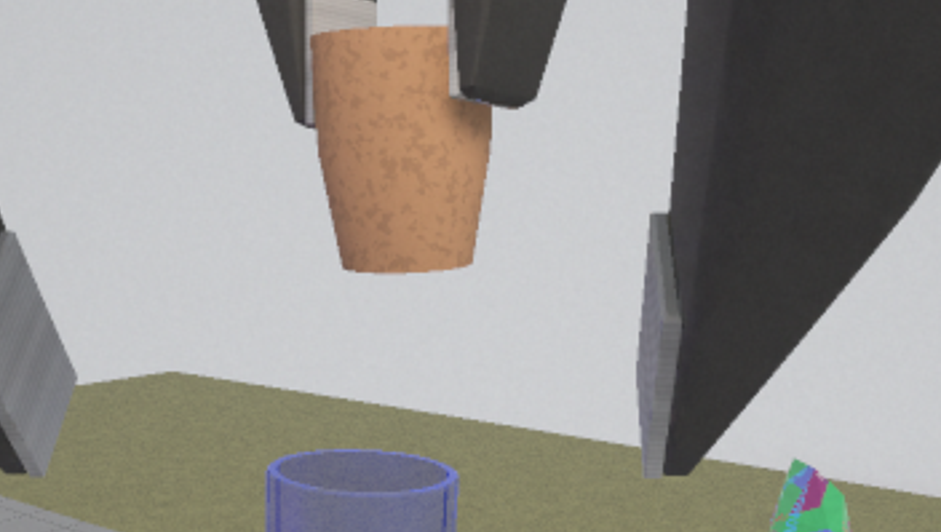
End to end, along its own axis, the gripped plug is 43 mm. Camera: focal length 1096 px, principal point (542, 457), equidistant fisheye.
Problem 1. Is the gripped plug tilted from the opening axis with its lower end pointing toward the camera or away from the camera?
away

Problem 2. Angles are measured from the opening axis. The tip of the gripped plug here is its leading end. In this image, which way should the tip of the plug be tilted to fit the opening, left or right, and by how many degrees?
Left, 5 degrees

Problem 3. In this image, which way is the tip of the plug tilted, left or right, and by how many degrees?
Right, 5 degrees

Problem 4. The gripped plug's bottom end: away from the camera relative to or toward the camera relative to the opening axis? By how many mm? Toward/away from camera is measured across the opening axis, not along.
5.6 mm away
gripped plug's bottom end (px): (407, 264)
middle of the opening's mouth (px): (362, 470)
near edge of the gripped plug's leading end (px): (408, 273)
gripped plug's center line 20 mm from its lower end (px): (404, 156)
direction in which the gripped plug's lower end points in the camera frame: [0.01, 0.95, 0.30]
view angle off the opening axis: 77 degrees
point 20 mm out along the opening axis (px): (367, 362)
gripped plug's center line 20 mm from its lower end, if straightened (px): (414, 156)
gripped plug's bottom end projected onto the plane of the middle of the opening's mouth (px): (396, 464)
